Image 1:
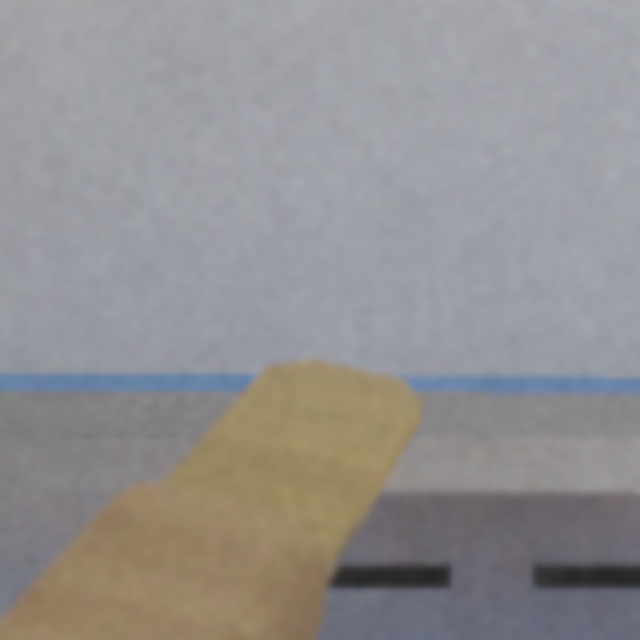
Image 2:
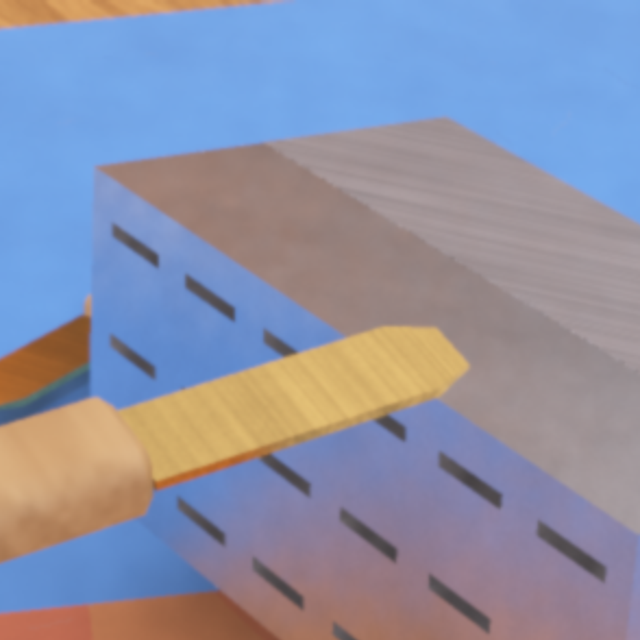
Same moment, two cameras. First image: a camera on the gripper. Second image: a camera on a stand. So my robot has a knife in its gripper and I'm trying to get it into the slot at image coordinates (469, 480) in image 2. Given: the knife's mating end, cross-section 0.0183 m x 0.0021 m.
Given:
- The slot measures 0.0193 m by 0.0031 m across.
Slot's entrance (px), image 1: [373, 576]
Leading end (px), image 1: [358, 373]
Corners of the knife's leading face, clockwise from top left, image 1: [314, 358], [404, 379], [402, 387], [312, 366]
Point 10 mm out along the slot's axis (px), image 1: [361, 596]
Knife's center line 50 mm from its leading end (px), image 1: [247, 527]
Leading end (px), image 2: [452, 348]
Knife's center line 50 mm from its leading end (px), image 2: [184, 435]
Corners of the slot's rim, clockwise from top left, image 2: [439, 450], [502, 494], [500, 510], [438, 466]
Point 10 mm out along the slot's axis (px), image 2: [422, 490]
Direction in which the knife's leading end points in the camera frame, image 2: [0.84, -0.32, 0.44]
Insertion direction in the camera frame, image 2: [0.79, -0.22, 0.57]
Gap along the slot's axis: 6 mm
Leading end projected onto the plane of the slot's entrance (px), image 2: [482, 342]
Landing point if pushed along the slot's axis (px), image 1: [366, 366]
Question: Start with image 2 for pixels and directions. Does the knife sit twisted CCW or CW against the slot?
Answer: It sits twisted 12.3° CW.
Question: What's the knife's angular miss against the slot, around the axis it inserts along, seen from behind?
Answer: 12.3 degrees clockwise
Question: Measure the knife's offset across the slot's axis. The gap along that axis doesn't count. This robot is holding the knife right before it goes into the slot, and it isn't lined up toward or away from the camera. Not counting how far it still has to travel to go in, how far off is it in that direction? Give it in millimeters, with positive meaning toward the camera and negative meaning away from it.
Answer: +13 mm
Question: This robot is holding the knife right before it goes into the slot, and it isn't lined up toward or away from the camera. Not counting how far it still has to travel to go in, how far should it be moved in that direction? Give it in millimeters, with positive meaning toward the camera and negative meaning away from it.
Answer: -13 mm
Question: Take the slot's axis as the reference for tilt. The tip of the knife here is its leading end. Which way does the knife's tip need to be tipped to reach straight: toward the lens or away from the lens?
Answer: Away from the lens, by 7.8°.
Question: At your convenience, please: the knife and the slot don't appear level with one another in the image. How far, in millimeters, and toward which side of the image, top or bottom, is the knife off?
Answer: Toward the top, 23 mm
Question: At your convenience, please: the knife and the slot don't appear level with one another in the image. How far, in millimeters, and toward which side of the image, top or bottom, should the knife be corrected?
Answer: Toward the bottom, 23 mm
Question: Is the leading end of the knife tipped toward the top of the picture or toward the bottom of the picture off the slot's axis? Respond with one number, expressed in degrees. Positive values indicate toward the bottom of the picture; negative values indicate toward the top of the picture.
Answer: -6.0
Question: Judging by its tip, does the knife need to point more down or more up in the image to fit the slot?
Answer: down
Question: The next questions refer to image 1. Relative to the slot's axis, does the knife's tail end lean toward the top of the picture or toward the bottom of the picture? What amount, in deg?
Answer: Down, 9.1°
